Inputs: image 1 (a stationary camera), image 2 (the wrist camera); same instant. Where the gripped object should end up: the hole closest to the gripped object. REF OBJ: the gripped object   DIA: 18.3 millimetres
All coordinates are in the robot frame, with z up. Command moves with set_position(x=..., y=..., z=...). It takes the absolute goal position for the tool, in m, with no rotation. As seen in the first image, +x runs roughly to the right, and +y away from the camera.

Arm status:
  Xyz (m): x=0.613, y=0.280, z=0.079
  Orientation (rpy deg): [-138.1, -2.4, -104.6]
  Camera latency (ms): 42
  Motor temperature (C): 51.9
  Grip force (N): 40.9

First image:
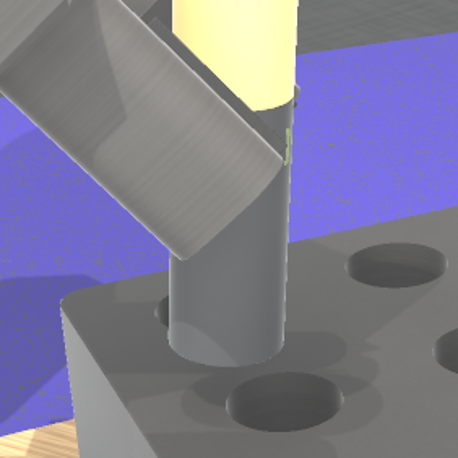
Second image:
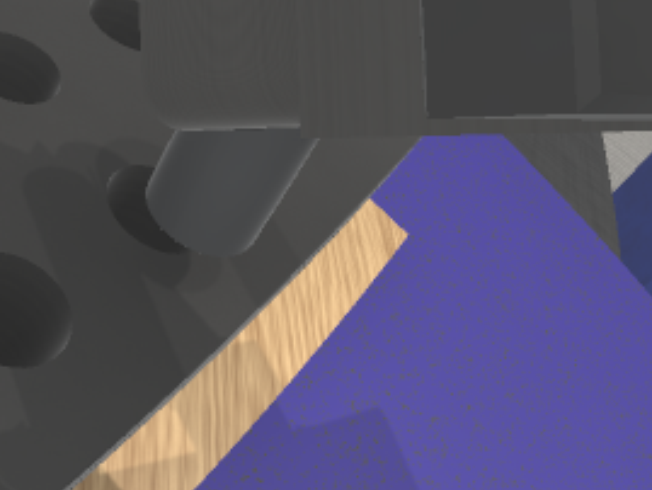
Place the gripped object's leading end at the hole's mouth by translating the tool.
set_position(x=0.621, y=0.276, z=0.069)
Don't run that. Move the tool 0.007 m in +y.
set_position(x=0.613, y=0.287, z=0.079)
